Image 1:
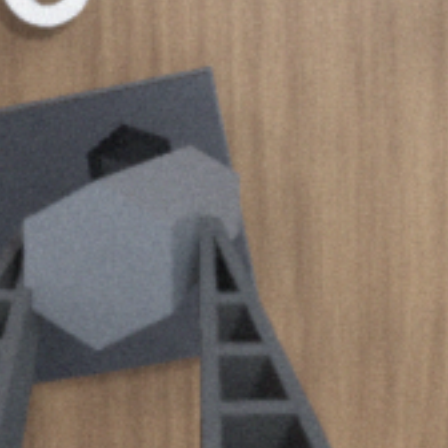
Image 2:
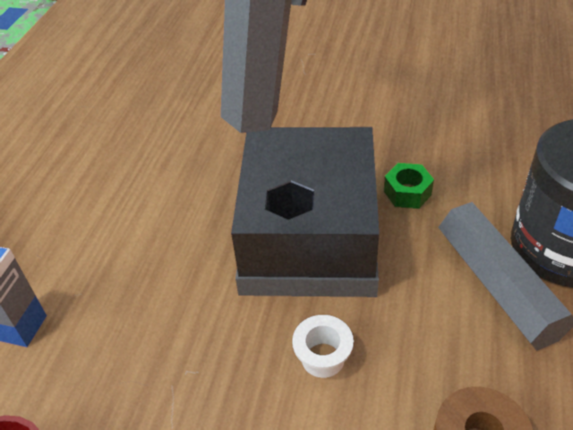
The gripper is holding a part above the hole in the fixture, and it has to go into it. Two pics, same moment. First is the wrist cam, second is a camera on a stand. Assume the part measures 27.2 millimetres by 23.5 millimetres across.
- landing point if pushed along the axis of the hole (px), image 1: (190, 175)
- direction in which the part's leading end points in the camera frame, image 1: [0.17, 0.09, 0.98]
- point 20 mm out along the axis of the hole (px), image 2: (287, 170)
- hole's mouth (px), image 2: (289, 199)
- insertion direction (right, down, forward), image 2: [0.04, 0.69, 0.72]
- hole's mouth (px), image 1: (131, 170)
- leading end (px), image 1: (189, 201)

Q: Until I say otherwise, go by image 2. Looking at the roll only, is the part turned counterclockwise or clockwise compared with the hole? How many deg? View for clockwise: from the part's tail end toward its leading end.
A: 12° clockwise

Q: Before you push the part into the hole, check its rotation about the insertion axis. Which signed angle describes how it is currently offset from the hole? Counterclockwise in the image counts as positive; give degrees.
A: -12°

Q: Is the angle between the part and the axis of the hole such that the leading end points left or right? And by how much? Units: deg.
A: 9° left

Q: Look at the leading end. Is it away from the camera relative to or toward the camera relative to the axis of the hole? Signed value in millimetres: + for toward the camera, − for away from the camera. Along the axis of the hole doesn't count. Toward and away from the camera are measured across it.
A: -6.9
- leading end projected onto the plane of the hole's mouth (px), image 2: (258, 193)
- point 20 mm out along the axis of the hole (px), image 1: (126, 179)
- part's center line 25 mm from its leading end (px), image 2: (253, 70)
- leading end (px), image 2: (249, 114)
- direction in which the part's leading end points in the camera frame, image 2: [-0.11, 0.64, 0.76]

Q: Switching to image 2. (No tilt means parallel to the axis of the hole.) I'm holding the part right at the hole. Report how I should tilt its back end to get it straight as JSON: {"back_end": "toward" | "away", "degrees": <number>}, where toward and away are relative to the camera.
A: {"back_end": "away", "degrees": 4}

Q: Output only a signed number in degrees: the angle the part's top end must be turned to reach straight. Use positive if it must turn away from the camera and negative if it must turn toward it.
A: 4
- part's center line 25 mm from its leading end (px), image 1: (169, 216)
